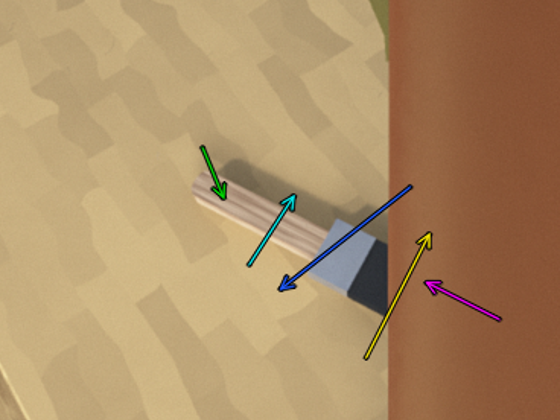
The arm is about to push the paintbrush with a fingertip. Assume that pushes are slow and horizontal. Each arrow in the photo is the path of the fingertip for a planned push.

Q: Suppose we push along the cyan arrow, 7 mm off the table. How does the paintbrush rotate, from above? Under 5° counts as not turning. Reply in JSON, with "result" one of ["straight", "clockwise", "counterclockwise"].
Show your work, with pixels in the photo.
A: The push goes from (249, 264) to (293, 196).
In the photo, it goes mostly up.
The center of mass is at (325, 249).
The push's line passes left of the center of mass.
Pushing up, left of the center of mass, turns it clockwise.
Answer: {"result": "clockwise"}
